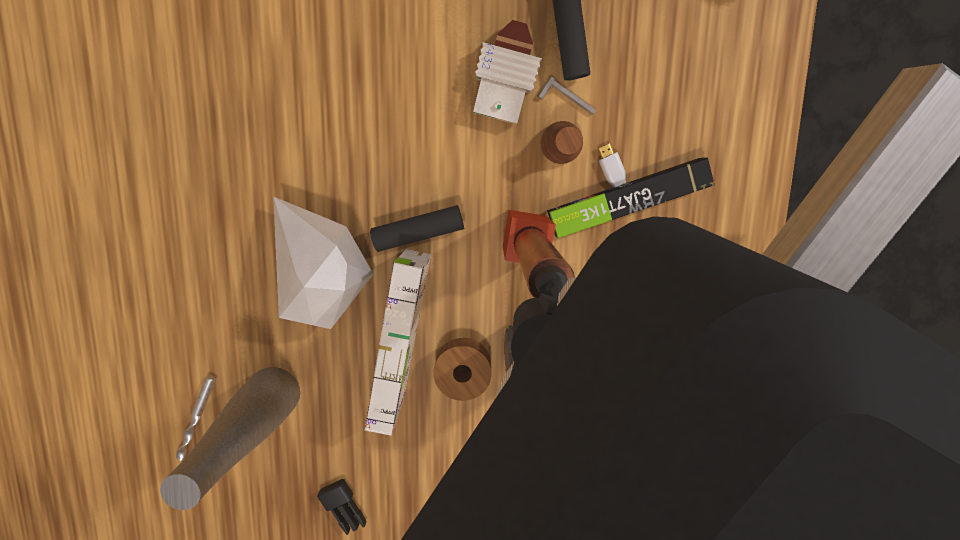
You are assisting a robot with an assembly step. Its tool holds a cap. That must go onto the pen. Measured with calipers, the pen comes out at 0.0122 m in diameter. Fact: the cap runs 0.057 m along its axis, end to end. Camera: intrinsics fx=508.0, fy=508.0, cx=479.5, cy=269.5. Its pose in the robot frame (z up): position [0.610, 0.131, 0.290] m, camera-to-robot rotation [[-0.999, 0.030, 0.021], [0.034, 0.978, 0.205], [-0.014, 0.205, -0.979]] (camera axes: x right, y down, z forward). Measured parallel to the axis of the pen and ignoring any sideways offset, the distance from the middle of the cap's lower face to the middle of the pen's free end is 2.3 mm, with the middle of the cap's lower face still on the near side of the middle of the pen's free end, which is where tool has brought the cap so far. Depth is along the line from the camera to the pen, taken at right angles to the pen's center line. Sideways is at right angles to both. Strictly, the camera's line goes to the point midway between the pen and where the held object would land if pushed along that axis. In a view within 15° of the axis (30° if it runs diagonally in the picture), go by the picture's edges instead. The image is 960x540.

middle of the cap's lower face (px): [536, 320]
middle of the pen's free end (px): [556, 290]
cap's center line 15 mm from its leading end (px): [537, 325]
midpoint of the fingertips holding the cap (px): [543, 331]
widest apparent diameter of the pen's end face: 11 px
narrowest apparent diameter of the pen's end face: 10 px
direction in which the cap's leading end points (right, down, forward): [0.08, -0.01, 1.00]
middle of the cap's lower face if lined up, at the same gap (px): [557, 292]
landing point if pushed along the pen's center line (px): [535, 318]

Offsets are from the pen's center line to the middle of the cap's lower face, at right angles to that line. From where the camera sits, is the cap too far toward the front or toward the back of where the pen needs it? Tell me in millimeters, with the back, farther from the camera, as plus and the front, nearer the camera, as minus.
+6.6 mm

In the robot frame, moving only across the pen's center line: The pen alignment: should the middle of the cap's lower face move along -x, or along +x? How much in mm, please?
-x, 7.4 mm

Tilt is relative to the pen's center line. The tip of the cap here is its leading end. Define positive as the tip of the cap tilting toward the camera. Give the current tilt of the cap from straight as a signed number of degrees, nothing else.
-11.5

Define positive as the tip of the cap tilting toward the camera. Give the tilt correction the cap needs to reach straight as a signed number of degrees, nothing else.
11.5

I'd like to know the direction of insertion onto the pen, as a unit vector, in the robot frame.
[0.00, 0.00, -1.00]

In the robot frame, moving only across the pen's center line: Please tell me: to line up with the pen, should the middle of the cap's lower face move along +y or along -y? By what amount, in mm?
-y, 10.0 mm

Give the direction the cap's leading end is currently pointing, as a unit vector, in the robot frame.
[-0.06, 0.19, -0.98]
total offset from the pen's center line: 12.4 mm
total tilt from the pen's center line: 11.6°
